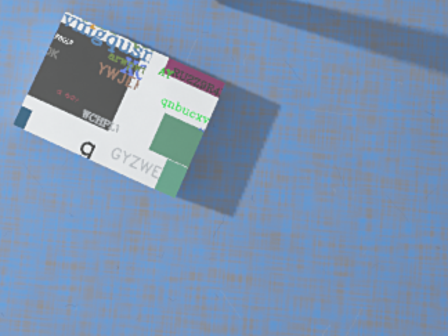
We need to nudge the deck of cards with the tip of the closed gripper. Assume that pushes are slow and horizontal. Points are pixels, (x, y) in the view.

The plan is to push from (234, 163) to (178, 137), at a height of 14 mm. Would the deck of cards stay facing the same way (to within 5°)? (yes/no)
yes
